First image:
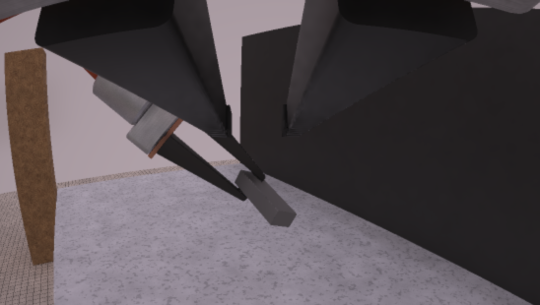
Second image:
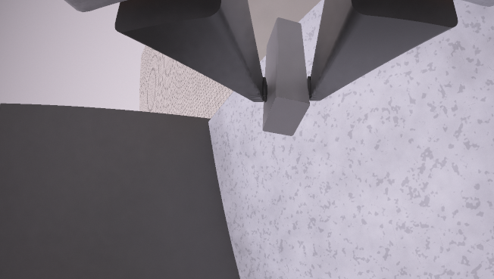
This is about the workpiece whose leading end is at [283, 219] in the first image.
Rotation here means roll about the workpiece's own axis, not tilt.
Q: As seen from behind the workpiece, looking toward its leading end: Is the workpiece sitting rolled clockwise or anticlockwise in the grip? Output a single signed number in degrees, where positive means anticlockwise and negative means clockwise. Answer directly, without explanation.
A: -19
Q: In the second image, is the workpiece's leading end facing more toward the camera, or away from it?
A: Away
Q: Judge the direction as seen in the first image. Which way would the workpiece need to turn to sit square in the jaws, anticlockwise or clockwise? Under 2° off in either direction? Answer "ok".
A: Clockwise
